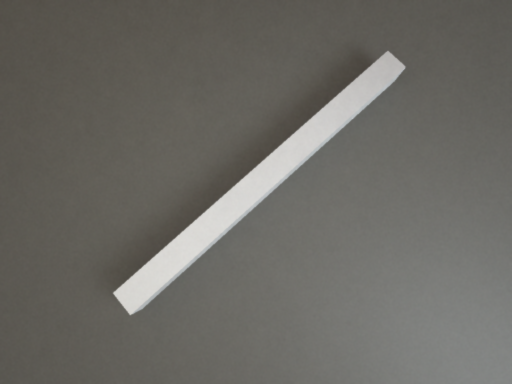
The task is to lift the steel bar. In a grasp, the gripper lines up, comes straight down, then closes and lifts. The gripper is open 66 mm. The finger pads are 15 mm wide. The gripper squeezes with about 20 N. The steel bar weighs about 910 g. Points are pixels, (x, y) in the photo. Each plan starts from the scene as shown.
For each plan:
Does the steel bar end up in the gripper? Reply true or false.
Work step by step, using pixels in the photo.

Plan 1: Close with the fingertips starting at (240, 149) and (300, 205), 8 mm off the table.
Way in: clear.
The fingers overlap it by 13 mm from their tips.
Width at the pads: 20 mm
Once gripped, the pads press on it head-on.
Weight: about 910 g
Center of mass: (268, 175), 1 mm horizontally from the middle of where it's gripped
The pads can hold that.
Answer: true

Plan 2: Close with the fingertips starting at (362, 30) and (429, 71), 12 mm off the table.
Way in: clear.
Between the pads: nothing. They close 5 mm to the side of it.
Answer: false

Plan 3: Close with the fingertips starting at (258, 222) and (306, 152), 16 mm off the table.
Way in: a finger hits the steel bar at (314, 148).
Answer: false
